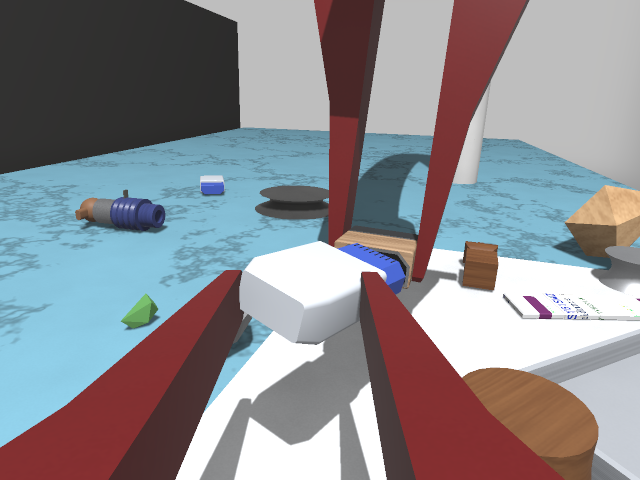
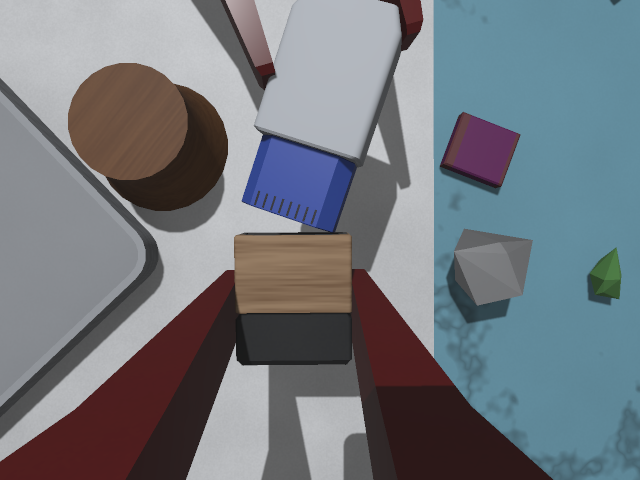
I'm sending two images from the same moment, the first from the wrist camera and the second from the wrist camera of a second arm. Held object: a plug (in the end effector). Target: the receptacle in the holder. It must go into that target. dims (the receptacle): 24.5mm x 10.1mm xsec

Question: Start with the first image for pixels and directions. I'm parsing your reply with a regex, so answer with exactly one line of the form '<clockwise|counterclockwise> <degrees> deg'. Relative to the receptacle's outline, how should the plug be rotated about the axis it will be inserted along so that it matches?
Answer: counterclockwise 10 deg

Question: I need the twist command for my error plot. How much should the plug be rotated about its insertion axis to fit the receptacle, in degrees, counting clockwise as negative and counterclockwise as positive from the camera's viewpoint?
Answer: 10°

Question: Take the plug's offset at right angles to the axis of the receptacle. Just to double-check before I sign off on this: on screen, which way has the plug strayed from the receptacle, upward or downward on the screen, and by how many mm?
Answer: Upward, 1.3 mm

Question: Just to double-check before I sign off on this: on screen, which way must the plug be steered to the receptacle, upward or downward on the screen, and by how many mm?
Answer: Downward, 1.3 mm

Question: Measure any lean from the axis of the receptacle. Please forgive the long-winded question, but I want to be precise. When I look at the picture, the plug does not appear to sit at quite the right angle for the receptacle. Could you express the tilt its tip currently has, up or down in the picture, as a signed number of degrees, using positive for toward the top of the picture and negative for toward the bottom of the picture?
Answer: -2°

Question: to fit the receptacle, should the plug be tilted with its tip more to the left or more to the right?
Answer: left

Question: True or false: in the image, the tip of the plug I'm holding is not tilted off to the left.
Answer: True

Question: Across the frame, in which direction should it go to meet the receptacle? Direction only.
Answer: left

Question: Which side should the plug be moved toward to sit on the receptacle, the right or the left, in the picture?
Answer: left
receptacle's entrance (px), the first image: [371, 264]
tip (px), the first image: [374, 264]
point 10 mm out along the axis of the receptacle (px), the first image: [365, 272]
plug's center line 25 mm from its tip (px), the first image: [332, 280]
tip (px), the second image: [286, 217]
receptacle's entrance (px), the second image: [294, 233]
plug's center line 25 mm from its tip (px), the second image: [319, 118]
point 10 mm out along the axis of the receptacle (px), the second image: [293, 193]
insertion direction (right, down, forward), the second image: [0.01, 1.00, 0.07]
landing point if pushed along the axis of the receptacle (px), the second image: [286, 234]
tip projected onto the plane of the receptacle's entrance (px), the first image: [376, 261]

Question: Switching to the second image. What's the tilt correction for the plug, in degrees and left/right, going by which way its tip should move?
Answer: 19° right

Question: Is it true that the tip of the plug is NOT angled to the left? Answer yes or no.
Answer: no
